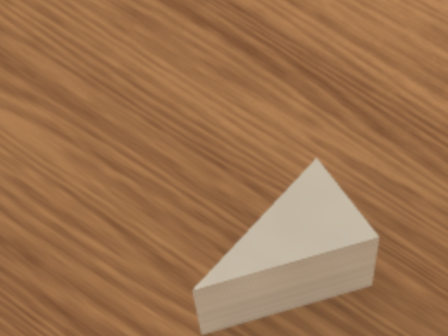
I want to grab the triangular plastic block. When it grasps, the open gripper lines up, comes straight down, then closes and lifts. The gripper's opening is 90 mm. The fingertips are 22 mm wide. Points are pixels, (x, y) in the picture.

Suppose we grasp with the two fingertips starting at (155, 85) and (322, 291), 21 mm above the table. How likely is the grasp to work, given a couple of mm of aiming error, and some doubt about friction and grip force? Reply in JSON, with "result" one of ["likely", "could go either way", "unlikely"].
{"result": "likely"}
